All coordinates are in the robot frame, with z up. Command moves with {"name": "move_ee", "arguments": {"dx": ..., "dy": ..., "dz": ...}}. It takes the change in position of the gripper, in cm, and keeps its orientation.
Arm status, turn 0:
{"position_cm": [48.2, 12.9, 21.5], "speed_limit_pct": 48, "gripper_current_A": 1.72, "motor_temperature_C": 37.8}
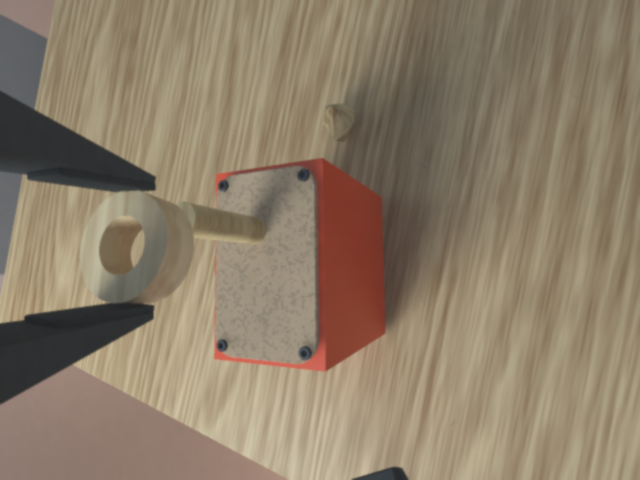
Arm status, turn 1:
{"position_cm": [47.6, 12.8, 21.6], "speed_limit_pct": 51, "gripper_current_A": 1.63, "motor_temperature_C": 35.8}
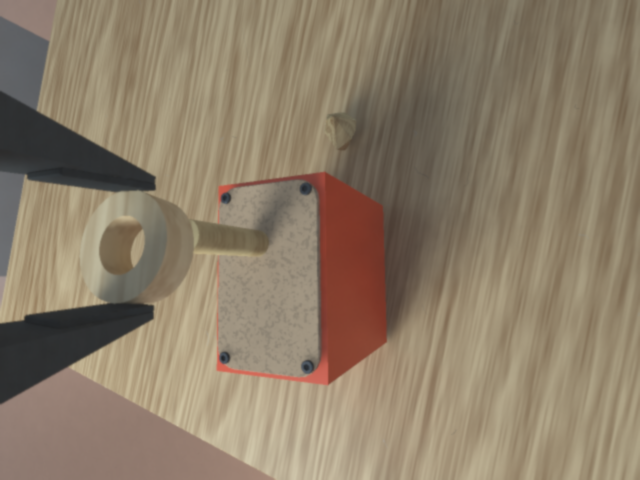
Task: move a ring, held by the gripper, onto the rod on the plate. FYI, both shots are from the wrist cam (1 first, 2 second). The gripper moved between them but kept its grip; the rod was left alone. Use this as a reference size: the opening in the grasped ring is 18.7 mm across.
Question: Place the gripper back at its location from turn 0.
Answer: {"name": "move_ee", "arguments": {"dx": 0.6, "dy": 0.1, "dz": -0.1}}
